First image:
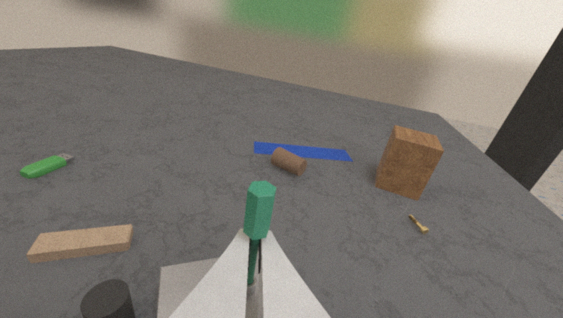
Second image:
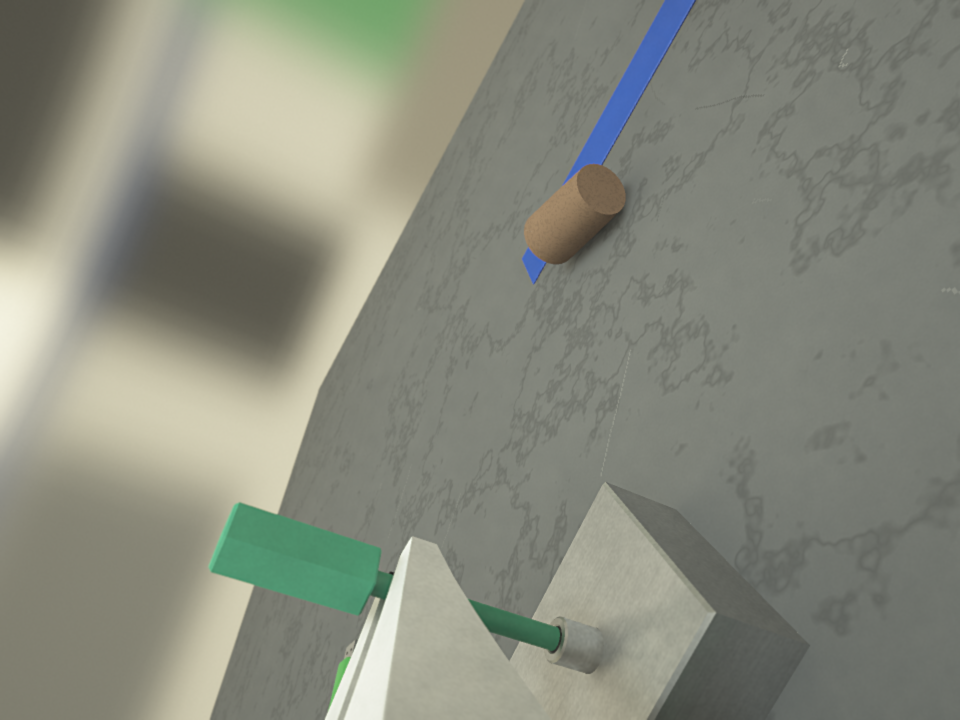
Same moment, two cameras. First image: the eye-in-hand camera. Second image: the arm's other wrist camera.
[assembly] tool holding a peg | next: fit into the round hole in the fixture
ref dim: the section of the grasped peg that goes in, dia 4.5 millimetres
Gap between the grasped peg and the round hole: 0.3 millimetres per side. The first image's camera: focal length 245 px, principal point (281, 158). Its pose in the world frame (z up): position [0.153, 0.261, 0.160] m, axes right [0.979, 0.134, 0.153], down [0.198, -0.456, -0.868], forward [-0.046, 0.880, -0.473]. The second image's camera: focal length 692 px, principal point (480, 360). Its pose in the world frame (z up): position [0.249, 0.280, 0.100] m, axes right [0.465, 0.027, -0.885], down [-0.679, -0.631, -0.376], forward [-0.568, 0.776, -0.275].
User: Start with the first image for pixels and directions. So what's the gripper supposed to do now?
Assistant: It's lined up and straight, so guide it straight in.
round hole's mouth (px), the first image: (249, 280)
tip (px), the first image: (249, 280)
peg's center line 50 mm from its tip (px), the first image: (258, 214)
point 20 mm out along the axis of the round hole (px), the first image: (252, 256)
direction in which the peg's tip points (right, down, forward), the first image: [-0.15, 0.87, 0.47]
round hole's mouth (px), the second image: (554, 638)
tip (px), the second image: (553, 638)
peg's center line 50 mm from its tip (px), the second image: (309, 562)
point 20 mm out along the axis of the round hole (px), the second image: (462, 610)
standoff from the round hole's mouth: 0 mm
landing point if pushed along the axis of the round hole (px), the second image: (554, 638)
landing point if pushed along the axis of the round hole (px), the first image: (249, 280)
